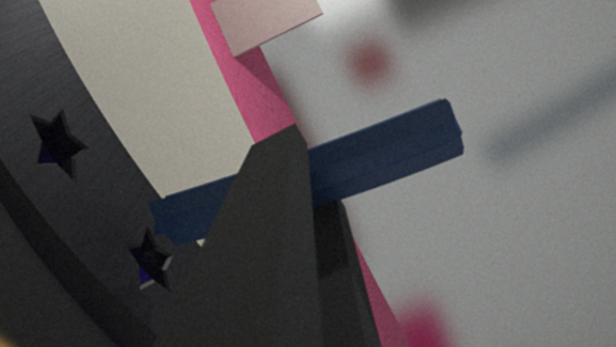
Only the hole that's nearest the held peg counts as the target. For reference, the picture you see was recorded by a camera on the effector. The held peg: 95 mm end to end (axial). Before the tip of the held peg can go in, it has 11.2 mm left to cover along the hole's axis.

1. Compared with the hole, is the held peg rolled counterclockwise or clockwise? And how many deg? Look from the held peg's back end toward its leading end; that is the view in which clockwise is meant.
Clockwise, 7 degrees
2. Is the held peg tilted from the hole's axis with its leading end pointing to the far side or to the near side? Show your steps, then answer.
If it were straight, the held peg would be seen about 54° from end-on
It's seen about 53° from end-on
Its back end leans 54 - 53 = 1° to the near side, so its leading end points to the far side
Answer: Far side
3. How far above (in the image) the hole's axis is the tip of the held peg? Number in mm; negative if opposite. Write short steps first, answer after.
Leading end at [162, 220], hole at [151, 261]
Gap along the axis ≈ 11.2 mm
Pushed straight in, it lands at [138, 229]
Its miss has a component of 34.7 px toward the top of the picture
Scale that way ≈ 2.93 px/mm
Offset = 34.7 / 2.93 = 11.8 mm
Answer: 11.8
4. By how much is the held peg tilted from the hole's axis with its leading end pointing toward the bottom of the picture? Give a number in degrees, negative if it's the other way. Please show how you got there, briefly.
Leading end at [162, 220]
50 mm back along its center line: [301, 179]
If it were straight, that would be at [298, 167]
The difference has a component of 11.8 px toward the bottom of the picture
At about 3.5 px/mm, that's 11.8 / 3.5 = 3.4 mm
Its back end leans asin(3.4 / 50) = 4° that way, so its leading end points toward the top of the picture
Answer: -4
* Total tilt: 4 degrees
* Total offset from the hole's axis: 11.9 mm
